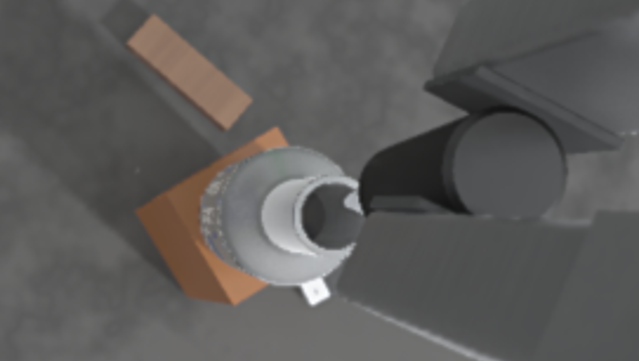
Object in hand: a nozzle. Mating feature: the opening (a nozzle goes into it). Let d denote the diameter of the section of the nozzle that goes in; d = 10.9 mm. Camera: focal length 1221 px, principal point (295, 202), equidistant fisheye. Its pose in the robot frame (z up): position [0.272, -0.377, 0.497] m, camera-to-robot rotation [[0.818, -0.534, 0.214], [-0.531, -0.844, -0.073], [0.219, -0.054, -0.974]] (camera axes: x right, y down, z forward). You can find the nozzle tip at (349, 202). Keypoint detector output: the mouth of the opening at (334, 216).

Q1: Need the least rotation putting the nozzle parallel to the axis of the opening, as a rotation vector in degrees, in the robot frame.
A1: [2, 1, 0]
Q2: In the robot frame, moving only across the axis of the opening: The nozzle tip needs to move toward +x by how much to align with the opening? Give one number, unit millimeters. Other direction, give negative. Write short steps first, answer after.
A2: Move to the right ≈ -1.5 mm, along [0.84, -0.54, 0.07]
Move toward the bottom of the picture ≈ 2.8 mm, along [-0.54, -0.84, -0.04]
x: -1.5 × 0.84 + 2.8 × -0.54 = -2.8 mm
Answer: -2.8
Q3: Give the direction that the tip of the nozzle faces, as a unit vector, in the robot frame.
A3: [0.09, -0.04, -0.99]
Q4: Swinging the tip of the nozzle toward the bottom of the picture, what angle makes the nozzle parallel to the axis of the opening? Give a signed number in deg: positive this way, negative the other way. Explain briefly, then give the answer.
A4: Tip at (349, 202)
50 mm back along its center line: (401, 191)
If it were straight, that would be at (409, 199)
The difference has a component of 7.2 px toward the top of the picture
At about 6.27 px/mm, that's 7.2 / 6.27 = 1.1 mm
Its tail end leans asin(1.1 / 50) = 1° that way, so its tip points toward the bottom of the picture
Answer: -1
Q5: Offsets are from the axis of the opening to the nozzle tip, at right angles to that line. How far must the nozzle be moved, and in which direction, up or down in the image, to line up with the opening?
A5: 2.8 mm down
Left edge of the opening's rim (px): (300, 216)
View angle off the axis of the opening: 10 degrees
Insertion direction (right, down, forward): [-0.15, 0.01, 0.99]
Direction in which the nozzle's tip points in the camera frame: [-0.12, 0.03, 0.99]
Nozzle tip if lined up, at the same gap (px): (342, 216)
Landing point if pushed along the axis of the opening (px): (341, 202)
